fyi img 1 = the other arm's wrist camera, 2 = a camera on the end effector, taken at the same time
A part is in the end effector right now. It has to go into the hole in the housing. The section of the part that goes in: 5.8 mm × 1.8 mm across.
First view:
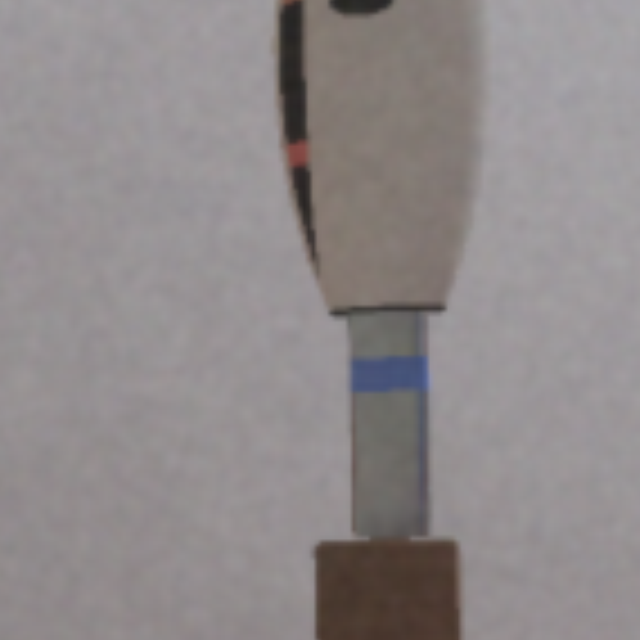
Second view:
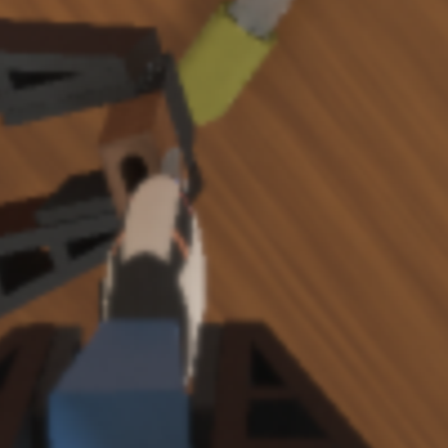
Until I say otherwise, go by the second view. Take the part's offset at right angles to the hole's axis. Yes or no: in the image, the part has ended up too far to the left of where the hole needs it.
No
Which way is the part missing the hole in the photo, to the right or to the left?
It's missing it to the right.
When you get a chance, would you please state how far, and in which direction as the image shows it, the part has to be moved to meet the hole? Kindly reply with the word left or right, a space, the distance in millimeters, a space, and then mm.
left 3.2 mm
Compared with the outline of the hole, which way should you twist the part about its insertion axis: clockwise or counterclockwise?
Twist it counterclockwise.
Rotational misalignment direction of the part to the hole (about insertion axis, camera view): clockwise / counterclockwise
clockwise
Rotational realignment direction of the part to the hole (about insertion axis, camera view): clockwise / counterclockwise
counterclockwise
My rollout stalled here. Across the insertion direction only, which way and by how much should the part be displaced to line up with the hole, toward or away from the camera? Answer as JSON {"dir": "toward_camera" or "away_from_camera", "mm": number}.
{"dir": "away_from_camera", "mm": 1.8}
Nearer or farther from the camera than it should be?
nearer
